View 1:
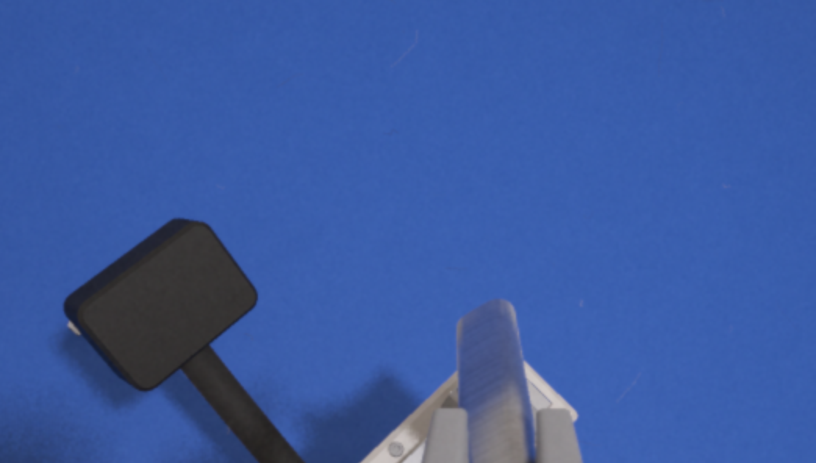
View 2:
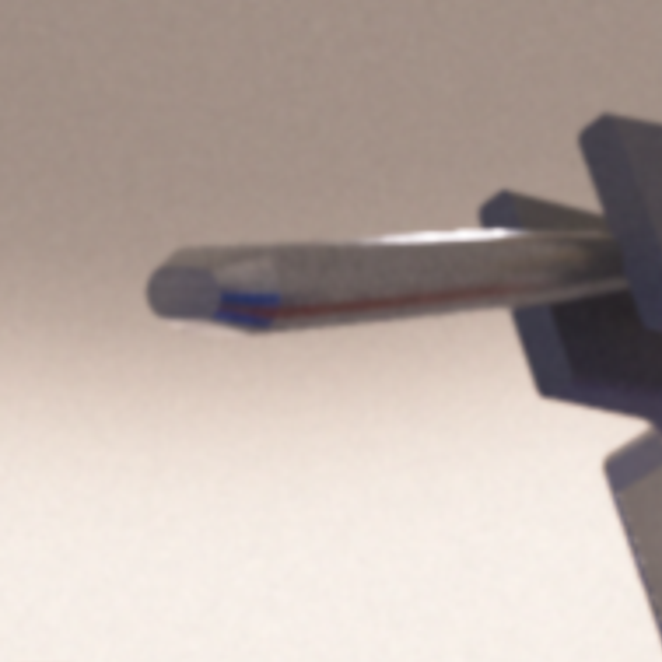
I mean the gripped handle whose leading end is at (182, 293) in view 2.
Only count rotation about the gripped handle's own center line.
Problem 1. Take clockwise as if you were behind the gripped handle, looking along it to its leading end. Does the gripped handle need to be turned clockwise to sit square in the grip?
yes
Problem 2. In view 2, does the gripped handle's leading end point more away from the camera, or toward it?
toward
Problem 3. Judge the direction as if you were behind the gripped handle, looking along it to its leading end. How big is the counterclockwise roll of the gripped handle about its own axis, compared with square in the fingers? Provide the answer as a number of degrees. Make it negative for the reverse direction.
30.8
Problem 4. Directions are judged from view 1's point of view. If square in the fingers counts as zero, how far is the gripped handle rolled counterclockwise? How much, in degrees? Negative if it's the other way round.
30.8
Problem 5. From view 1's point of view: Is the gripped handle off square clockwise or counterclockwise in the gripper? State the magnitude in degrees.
counterclockwise, 30.8°
